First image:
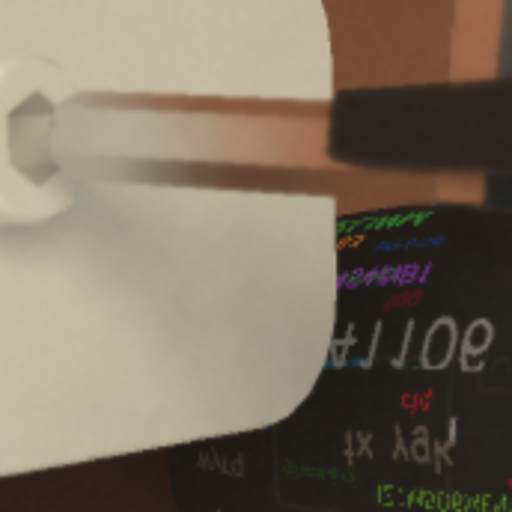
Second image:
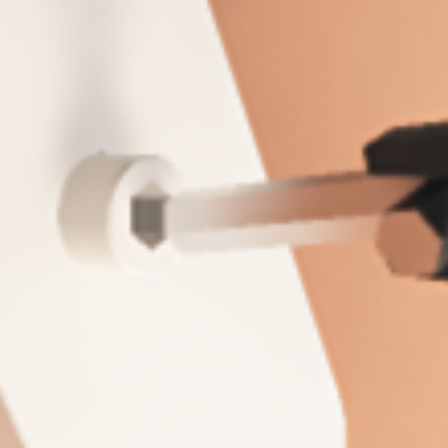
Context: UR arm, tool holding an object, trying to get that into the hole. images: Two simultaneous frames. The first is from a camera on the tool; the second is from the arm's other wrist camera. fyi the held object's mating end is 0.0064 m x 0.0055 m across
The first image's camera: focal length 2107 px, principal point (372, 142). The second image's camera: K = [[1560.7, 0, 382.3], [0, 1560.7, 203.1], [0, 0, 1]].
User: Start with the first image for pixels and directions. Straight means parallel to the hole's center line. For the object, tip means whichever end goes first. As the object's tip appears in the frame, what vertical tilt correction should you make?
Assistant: Tip tilted down
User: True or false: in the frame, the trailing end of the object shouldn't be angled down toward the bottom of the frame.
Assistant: True
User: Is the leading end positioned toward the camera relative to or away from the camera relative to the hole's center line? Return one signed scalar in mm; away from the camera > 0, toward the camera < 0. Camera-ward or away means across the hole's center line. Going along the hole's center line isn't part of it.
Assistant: -0.6
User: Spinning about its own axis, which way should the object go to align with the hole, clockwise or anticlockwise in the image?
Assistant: It should go anticlockwise.
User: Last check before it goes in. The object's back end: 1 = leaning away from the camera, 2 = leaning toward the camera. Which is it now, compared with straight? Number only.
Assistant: 1
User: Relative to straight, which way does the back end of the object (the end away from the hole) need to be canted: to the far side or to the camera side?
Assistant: Camera side
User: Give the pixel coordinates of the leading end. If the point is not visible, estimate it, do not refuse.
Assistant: (70, 134)
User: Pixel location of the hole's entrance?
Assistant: (37, 138)
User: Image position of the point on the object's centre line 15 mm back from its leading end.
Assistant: (251, 144)
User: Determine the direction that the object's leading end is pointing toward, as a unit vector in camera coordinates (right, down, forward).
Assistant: [-0.87, -0.05, 0.48]
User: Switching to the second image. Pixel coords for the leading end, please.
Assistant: (180, 222)
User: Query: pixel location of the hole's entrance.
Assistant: (152, 215)
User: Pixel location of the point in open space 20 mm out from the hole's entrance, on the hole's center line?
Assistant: (315, 220)
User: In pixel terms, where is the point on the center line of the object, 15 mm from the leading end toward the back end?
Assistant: (306, 210)
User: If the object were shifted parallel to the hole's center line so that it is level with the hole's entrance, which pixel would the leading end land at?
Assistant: (153, 221)
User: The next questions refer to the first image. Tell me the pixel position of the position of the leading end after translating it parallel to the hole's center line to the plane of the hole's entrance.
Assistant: (32, 136)
